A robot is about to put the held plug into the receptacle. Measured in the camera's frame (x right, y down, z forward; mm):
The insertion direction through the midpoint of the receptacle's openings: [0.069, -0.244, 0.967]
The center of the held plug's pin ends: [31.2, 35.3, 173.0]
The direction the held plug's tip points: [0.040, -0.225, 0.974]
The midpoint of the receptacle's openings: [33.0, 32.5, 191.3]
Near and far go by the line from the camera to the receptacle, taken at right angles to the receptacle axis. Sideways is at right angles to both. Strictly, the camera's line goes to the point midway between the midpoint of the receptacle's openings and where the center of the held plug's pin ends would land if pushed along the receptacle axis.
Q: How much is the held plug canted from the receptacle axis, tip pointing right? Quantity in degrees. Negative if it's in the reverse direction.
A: -2

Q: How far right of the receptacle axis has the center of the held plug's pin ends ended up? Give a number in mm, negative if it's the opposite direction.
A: 0.0

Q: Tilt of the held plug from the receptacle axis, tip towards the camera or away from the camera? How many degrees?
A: 1° away

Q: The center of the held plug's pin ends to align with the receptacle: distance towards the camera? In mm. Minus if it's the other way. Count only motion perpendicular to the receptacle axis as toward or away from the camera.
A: -1.8
